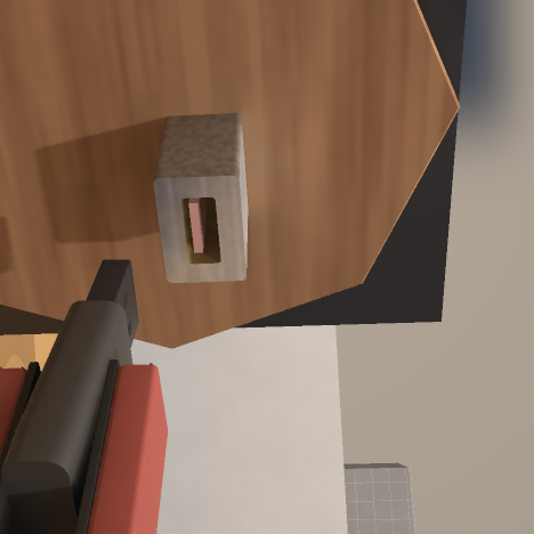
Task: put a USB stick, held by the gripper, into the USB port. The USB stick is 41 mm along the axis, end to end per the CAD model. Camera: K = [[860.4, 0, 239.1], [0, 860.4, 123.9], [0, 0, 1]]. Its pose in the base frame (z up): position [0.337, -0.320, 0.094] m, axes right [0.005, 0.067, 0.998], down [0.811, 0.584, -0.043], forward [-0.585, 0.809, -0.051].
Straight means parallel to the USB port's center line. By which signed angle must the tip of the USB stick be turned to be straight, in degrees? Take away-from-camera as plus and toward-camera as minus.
-5°

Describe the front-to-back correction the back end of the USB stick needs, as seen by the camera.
Leaning away from the camera

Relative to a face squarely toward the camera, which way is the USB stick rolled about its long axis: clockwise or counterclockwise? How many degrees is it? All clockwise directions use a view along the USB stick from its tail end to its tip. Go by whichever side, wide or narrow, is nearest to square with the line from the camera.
23 degrees counterclockwise

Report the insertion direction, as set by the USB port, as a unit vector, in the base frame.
[-0.92, 0.39, 0.00]

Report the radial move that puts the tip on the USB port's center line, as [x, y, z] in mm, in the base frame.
[-3.6, -8.4, 13.1]

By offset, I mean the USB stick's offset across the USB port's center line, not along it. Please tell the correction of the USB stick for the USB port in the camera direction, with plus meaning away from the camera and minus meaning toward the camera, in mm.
-11.9 mm

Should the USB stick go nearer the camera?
Yes

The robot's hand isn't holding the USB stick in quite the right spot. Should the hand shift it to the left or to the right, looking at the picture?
It should shift it to the right.

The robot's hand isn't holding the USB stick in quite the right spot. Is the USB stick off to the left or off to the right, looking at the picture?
It's off to the left.

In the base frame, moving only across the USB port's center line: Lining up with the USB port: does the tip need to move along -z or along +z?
+z

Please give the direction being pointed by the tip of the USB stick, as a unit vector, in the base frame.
[-0.87, 0.48, 0.07]

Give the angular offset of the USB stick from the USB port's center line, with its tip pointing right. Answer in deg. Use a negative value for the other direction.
5
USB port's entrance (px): (201, 231)
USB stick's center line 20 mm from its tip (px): (88, 380)
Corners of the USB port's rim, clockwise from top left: (180, 198), (215, 197), (221, 263), (188, 264)
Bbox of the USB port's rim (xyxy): [180, 197, 221, 264]
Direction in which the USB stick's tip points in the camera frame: [0.10, -0.43, 0.90]
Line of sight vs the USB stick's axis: 39 degrees
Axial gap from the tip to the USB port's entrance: 2.5 mm
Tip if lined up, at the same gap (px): (200, 241)
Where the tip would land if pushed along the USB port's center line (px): (123, 280)
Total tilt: 7 degrees
